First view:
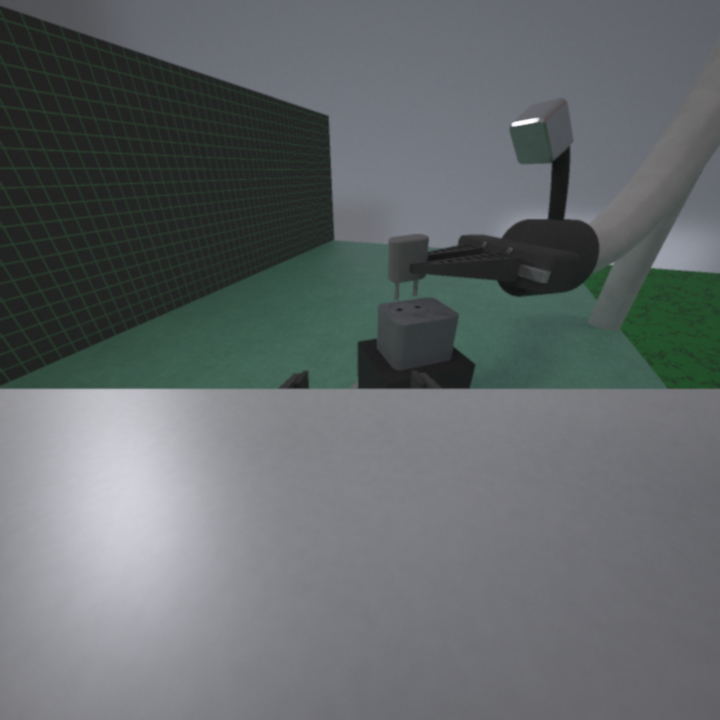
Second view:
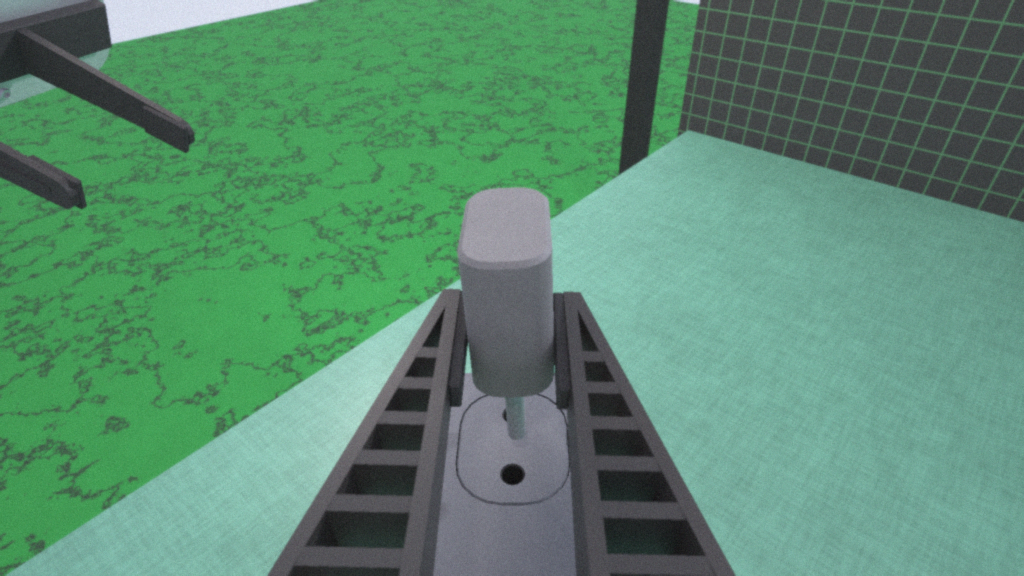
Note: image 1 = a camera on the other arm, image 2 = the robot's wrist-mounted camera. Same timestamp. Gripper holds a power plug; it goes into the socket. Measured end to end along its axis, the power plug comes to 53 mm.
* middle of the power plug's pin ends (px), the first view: [405, 297]
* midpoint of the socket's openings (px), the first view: [408, 308]
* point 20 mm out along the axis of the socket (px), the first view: [410, 287]
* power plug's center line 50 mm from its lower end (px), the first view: [408, 241]
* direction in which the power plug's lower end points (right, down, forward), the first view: [0.04, 0.82, 0.58]
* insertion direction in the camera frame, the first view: [0.00, 0.85, 0.53]
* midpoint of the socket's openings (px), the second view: [513, 442]
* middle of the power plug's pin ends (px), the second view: [517, 405]
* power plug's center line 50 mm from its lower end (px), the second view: [506, 234]
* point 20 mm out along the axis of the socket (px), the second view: [512, 390]
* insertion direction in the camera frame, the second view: [0.01, 0.79, 0.61]
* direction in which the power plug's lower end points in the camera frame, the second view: [0.05, 0.82, 0.57]
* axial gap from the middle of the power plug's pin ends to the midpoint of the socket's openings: 10.7 mm
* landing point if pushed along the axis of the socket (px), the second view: [517, 432]
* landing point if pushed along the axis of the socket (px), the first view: [404, 308]
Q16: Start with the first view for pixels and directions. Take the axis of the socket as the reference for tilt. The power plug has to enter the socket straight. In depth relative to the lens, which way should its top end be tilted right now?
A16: Away from the lens
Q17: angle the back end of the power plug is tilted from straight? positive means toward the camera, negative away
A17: +3°
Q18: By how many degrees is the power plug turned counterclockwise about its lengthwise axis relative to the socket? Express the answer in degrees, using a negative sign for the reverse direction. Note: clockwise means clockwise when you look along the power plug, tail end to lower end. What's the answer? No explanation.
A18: 0
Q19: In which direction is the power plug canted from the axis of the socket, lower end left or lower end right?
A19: right
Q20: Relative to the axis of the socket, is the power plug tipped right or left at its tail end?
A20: left
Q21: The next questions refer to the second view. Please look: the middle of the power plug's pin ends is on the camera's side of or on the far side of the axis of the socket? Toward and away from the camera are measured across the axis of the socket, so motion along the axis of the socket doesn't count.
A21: far side
